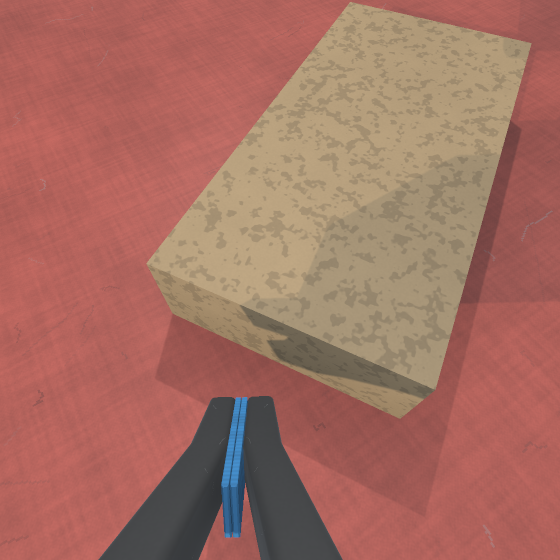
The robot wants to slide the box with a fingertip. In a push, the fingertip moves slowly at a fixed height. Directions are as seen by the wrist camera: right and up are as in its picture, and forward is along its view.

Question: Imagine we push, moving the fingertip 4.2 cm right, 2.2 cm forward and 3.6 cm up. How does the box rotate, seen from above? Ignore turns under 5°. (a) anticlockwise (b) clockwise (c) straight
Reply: a
